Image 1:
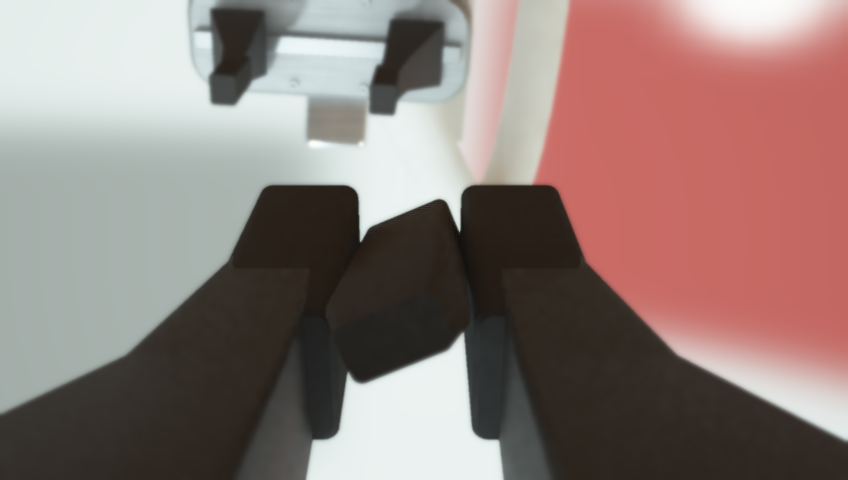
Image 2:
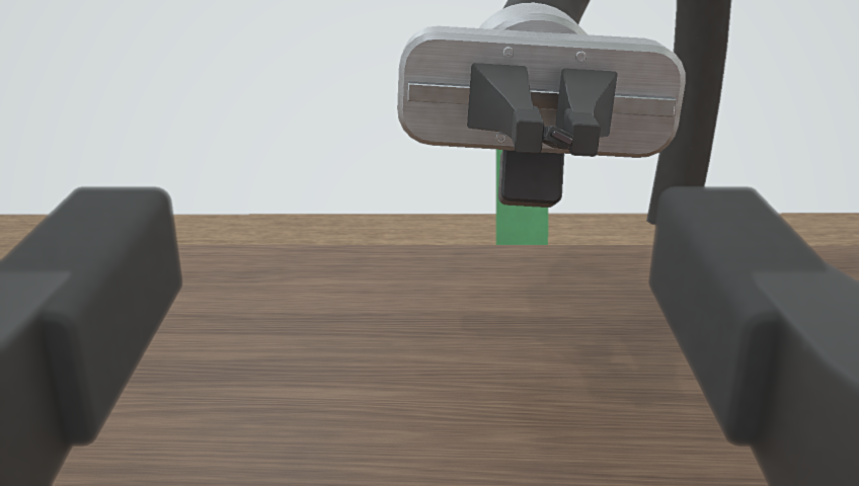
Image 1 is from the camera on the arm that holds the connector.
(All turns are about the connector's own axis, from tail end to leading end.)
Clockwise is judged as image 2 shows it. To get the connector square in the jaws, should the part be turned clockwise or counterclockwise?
counterclockwise
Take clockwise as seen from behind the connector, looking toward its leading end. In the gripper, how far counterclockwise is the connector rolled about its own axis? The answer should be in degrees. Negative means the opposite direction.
22.9
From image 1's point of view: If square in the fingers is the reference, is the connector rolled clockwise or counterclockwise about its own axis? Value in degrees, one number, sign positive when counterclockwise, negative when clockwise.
22.9
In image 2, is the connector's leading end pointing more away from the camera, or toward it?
toward
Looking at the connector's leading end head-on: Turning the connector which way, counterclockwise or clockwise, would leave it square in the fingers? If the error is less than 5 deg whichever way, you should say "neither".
counterclockwise
